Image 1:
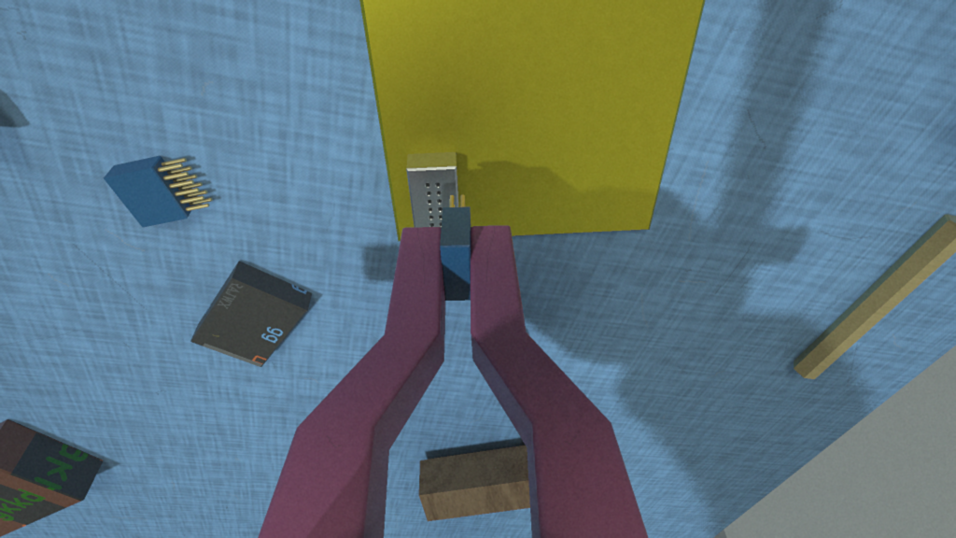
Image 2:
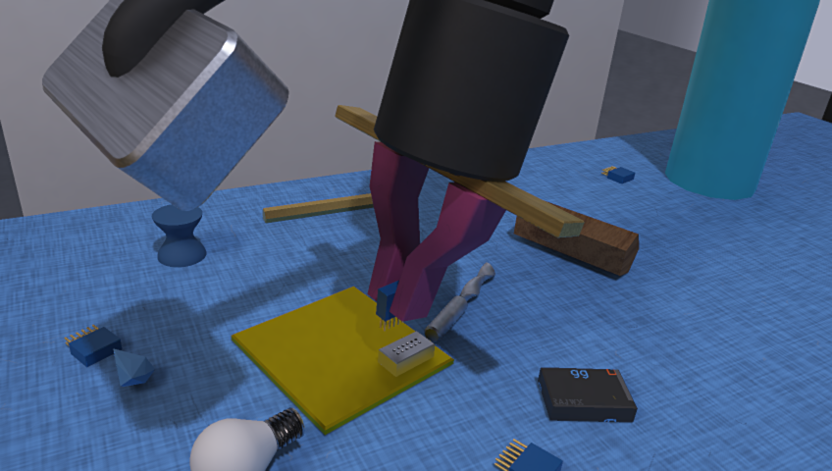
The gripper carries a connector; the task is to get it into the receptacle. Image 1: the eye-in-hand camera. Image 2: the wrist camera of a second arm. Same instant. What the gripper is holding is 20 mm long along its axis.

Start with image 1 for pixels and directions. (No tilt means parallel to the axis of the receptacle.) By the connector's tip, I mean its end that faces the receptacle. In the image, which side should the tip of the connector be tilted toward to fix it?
Left
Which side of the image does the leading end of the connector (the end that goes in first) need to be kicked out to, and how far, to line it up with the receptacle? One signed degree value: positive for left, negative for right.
2°
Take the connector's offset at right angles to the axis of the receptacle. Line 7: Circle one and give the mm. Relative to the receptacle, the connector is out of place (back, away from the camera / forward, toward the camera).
Forward, toward the camera, 3.6 mm
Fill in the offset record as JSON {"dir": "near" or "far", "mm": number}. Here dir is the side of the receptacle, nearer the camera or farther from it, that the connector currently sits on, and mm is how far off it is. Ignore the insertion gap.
{"dir": "near", "mm": 3.6}
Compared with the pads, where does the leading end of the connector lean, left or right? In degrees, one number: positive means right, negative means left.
0
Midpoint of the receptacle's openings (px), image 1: [434, 205]
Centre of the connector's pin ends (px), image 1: [458, 218]
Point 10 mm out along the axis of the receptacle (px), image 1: [434, 229]
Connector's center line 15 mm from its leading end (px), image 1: [457, 259]
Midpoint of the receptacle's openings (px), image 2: [407, 346]
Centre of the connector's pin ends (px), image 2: [393, 323]
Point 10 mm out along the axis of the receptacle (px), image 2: [408, 327]
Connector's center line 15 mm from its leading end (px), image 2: [396, 295]
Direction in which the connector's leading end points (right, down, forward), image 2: [-0.09, 0.86, 0.50]
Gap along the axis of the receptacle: 10.1 mm
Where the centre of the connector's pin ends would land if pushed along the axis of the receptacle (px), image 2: [392, 342]
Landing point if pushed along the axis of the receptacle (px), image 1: [457, 194]
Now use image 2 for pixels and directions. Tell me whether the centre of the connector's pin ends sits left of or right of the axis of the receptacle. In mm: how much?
6.6 mm left
